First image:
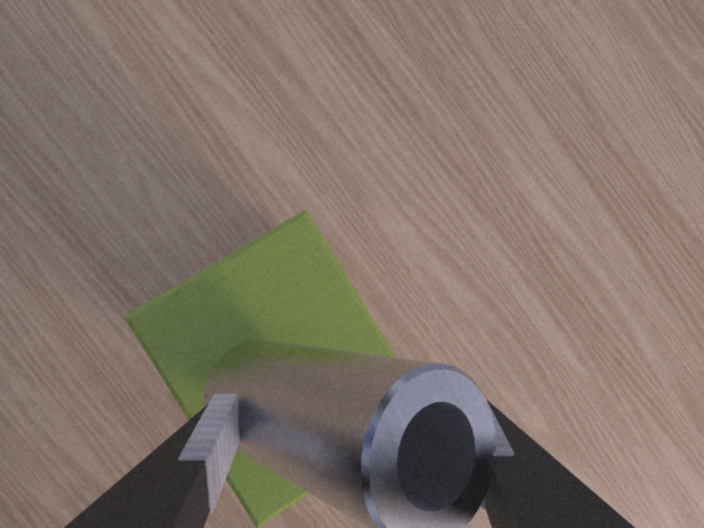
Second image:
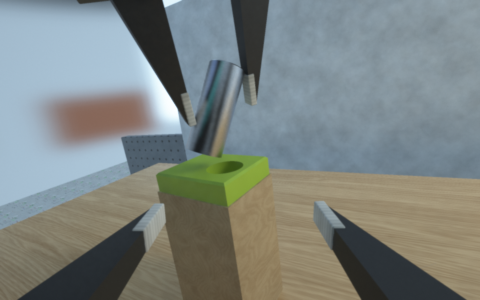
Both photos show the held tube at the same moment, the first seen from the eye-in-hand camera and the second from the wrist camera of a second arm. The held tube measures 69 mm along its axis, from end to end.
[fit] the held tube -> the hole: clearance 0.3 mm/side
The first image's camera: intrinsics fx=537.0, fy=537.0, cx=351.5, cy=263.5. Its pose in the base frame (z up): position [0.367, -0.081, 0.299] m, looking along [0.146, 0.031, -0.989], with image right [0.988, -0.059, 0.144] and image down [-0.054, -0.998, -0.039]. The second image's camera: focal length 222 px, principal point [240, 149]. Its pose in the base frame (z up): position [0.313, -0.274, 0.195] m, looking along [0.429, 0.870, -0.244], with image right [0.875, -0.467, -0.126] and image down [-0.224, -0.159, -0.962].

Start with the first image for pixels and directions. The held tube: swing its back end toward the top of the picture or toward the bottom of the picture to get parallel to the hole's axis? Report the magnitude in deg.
2 degrees down

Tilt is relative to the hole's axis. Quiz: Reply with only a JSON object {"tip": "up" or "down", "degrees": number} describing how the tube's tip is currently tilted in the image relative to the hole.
{"tip": "down", "degrees": 2}

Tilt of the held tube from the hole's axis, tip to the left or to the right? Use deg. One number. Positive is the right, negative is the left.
-26

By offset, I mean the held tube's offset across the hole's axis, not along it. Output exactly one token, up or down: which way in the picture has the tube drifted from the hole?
up

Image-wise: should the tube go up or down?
Down

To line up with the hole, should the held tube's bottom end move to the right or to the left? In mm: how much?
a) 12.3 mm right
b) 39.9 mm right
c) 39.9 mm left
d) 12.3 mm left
a

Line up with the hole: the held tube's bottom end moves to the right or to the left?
Right
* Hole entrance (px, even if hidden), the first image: [301, 415]
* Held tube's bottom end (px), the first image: [257, 394]
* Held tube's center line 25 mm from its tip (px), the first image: [303, 410]
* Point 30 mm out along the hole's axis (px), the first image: [307, 446]
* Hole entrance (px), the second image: [224, 167]
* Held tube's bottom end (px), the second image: [203, 152]
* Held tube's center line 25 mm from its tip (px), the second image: [212, 122]
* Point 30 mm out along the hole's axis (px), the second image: [219, 129]
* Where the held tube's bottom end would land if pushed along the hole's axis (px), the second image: [206, 168]
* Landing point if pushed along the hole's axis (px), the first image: [258, 385]
